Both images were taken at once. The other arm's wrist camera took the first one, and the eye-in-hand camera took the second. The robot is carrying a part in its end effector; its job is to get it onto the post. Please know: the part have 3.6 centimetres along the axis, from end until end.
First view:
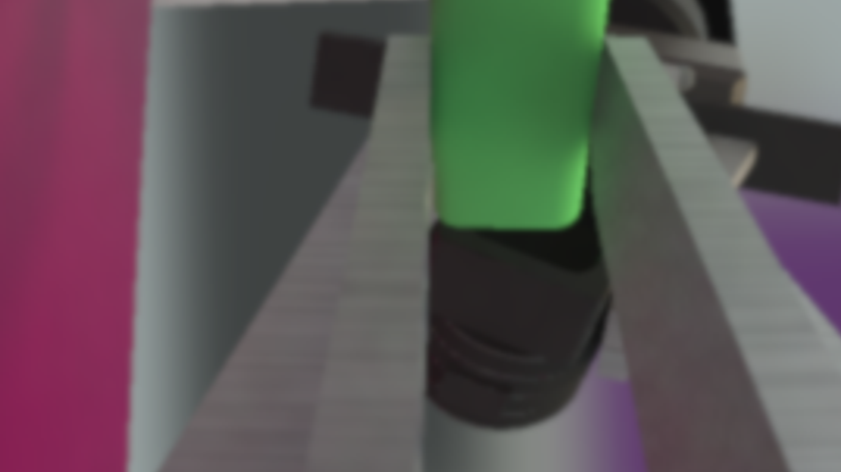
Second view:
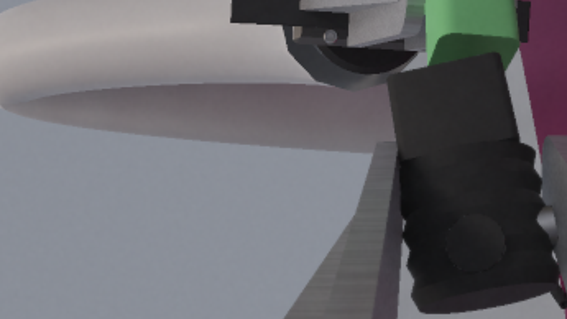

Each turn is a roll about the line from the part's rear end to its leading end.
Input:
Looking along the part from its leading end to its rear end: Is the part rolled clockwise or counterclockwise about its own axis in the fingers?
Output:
clockwise

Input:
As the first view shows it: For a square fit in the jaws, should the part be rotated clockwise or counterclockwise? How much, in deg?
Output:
8 degrees counterclockwise

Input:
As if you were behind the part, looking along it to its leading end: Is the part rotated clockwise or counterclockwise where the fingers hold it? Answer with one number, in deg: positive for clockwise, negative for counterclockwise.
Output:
-8

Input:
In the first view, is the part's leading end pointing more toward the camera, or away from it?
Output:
toward

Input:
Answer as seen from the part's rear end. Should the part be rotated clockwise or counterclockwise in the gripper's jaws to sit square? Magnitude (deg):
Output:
8 degrees clockwise
